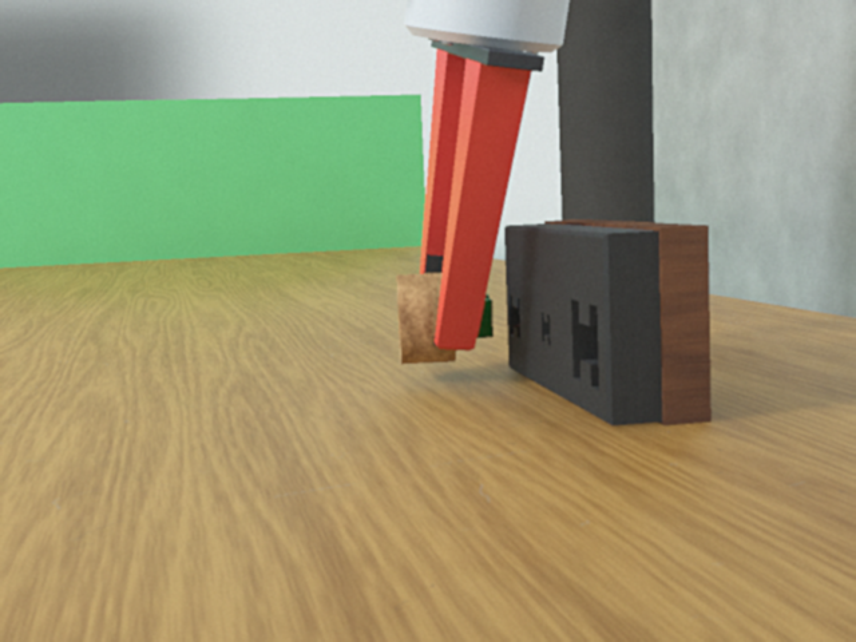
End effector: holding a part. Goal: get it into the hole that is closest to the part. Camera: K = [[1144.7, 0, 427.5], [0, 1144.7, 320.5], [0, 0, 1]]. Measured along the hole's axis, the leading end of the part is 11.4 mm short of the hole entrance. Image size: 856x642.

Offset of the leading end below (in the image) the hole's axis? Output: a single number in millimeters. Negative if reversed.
-1

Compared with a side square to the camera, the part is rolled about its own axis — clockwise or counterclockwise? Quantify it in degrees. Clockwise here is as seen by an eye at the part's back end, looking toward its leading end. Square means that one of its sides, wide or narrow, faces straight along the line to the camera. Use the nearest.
Clockwise, 10°
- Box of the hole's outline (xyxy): [509, 295, 520, 338]
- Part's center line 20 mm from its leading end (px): x=446, y=317

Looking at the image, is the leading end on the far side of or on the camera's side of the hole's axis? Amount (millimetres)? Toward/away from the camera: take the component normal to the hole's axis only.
Hard to tell from this view: somewhere between 8 mm to the camera's side and 2 mm to the far side. A closer look or another angle would help.

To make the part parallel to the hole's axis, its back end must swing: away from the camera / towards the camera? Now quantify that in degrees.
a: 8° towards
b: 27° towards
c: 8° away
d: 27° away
a

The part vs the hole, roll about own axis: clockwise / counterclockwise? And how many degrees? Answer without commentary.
Clockwise, 4°
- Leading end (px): x=491, y=315
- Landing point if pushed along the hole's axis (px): x=515, y=313
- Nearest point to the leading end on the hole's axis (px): x=490, y=318

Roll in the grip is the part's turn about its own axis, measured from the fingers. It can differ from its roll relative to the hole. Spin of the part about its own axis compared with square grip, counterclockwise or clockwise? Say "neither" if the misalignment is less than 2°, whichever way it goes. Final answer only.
Counterclockwise
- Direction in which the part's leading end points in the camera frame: [1.00, -0.04, 0.04]
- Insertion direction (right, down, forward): [0.98, -0.06, 0.18]
